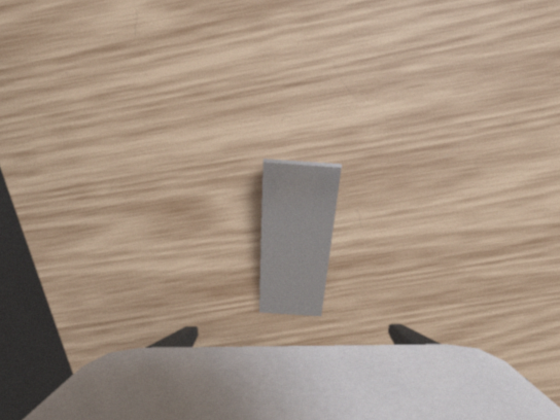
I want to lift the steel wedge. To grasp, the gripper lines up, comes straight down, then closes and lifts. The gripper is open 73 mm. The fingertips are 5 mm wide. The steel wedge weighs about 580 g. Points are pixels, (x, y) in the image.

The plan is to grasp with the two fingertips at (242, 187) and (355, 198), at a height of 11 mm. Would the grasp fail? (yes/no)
no
